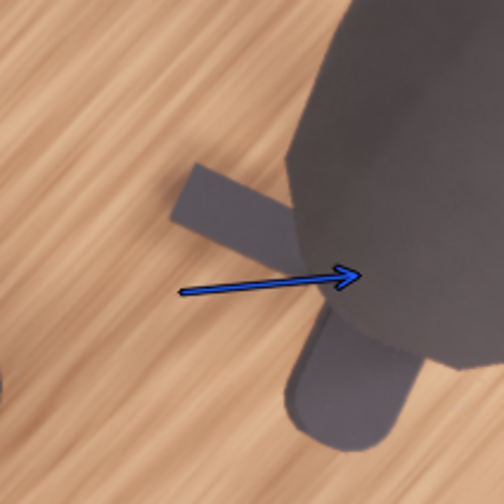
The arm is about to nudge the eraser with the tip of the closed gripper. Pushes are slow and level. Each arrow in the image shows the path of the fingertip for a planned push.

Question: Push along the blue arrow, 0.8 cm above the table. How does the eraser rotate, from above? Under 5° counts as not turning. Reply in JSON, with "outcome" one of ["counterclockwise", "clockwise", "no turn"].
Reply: {"outcome": "counterclockwise"}
